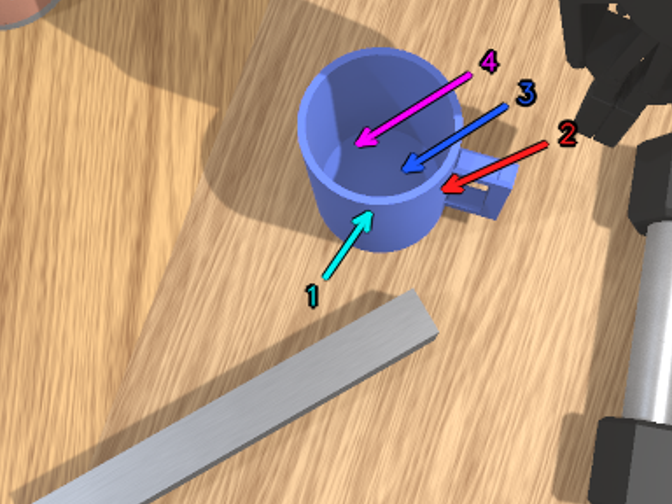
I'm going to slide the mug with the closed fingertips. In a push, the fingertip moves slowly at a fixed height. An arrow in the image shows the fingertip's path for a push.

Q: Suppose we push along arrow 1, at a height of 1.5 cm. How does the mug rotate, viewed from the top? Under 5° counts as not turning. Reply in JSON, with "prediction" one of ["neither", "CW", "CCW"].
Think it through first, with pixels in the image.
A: The push goes from (325, 277) to (368, 214).
In the image, it goes mostly up.
The center of mass is at (392, 168). Projected to the push's height, it's at (392, 182).
The push's line passes through the center of mass.
Pushing up, through the center of mass, slides it with almost no turn.
Answer: {"prediction": "neither"}
